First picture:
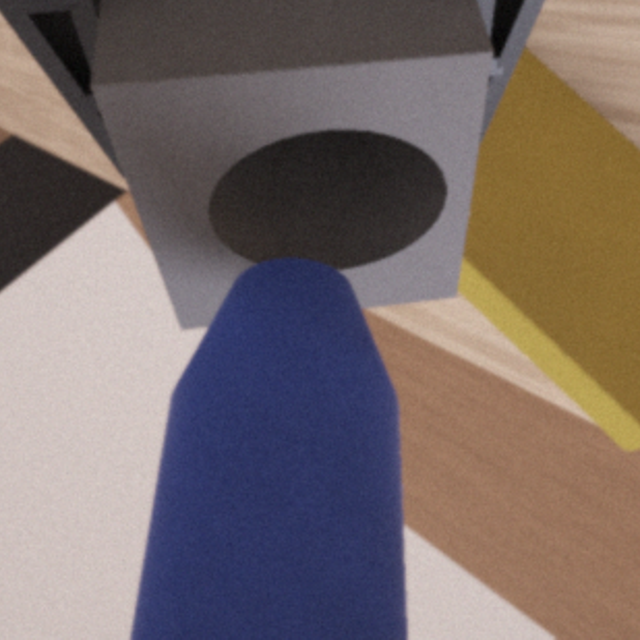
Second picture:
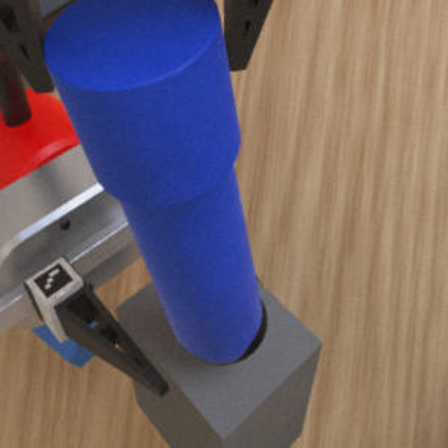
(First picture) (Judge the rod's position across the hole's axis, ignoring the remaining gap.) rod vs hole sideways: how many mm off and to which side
6.4 mm, left
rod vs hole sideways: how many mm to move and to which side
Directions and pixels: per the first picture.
6.4 mm, right
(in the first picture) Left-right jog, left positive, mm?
-6.4 mm
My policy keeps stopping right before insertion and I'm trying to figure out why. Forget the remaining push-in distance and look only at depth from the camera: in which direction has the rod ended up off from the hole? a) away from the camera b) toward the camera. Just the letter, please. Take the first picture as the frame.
a
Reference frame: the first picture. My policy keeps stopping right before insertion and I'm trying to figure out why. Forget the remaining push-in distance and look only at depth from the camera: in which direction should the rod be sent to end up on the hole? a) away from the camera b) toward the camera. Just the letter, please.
b
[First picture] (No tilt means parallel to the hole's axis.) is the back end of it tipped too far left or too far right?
left
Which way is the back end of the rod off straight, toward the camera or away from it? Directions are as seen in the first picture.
Toward the camera, by 5°.
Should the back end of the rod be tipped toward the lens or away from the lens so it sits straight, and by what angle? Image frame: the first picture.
Away from the lens, 5°
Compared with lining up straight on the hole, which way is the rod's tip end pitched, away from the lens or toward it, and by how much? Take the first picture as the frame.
Away from the lens, 5°
